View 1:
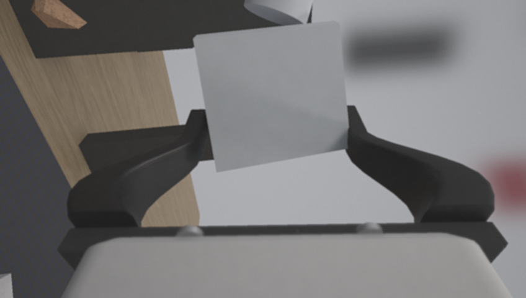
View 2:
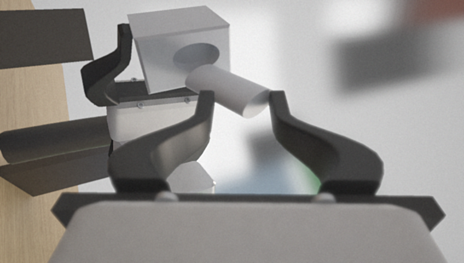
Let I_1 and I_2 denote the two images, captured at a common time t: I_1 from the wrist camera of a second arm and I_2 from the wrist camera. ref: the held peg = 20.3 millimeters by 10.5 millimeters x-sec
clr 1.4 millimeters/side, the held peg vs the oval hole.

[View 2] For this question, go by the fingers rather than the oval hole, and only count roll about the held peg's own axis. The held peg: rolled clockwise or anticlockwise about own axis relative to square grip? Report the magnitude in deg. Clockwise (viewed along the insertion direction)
0°
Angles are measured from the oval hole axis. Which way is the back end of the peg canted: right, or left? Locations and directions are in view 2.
It's canted right.
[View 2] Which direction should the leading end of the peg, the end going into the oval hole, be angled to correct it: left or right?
right
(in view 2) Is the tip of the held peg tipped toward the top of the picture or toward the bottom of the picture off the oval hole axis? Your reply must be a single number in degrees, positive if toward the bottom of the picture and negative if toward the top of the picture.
1
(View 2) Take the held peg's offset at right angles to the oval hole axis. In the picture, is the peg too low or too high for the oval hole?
It's too low in the picture.
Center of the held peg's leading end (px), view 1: [275, 16]
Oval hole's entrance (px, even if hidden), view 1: [271, 37]
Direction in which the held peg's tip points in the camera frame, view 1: [-0.27, 0.96, 0.09]
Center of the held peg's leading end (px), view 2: [201, 76]
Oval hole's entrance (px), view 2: [196, 57]
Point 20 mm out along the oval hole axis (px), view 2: [210, 75]
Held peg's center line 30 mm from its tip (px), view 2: [248, 98]
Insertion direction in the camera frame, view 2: [-0.38, -0.59, 0.71]
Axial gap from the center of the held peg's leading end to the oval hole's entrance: 4 mm
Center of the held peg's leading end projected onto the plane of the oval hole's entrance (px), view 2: [198, 72]
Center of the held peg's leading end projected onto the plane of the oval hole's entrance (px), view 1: [277, 31]
